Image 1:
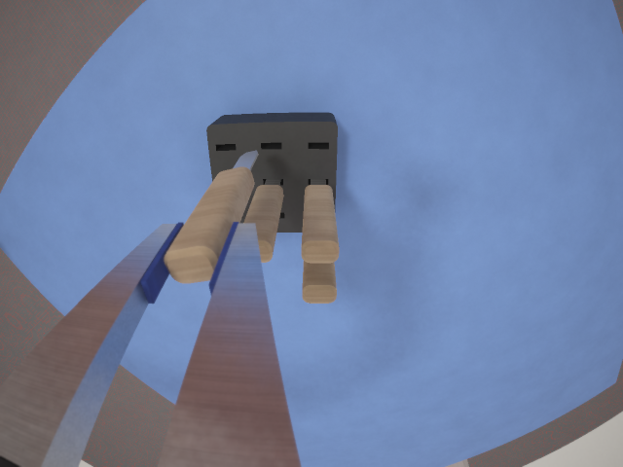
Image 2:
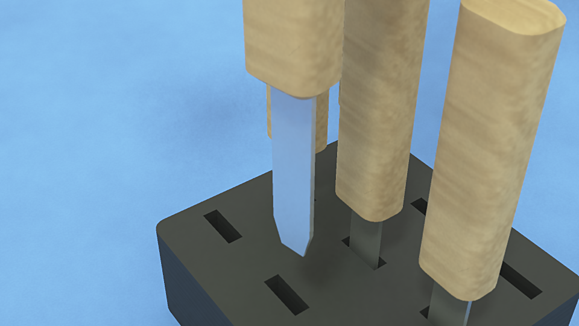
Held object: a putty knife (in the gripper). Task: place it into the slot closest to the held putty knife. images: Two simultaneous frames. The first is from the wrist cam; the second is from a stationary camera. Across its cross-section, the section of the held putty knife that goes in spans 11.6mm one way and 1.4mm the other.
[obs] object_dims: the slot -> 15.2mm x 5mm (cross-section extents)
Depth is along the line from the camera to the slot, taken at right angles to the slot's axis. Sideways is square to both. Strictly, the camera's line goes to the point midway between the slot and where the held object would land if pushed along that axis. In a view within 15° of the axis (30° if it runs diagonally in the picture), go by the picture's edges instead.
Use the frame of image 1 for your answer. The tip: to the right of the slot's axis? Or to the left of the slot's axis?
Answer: Left
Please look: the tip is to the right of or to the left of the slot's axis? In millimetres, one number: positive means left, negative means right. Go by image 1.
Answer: 10.5
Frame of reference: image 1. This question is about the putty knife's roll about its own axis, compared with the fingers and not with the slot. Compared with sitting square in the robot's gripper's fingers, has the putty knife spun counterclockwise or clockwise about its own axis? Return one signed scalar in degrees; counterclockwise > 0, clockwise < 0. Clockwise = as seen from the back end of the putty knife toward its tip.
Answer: 11
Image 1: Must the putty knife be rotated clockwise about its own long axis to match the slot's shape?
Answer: Yes
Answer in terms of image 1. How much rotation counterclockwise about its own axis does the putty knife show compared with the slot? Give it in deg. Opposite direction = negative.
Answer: 11
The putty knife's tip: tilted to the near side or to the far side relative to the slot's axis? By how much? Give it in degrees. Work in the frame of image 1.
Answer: 0 degrees
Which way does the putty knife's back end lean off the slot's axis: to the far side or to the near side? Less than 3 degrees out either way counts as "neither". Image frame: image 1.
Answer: neither
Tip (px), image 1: (251, 151)
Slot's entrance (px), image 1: (271, 146)
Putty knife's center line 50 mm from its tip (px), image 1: (235, 180)
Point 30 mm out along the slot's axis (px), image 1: (266, 158)
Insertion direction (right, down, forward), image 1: [0.01, -0.51, 0.86]
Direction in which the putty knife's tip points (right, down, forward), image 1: [0.00, -0.51, 0.86]
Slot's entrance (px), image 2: (286, 294)
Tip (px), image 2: (293, 249)
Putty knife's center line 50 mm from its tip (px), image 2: (292, 74)
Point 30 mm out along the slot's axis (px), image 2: (286, 216)
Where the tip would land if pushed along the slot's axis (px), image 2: (292, 323)
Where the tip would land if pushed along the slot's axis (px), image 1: (258, 140)
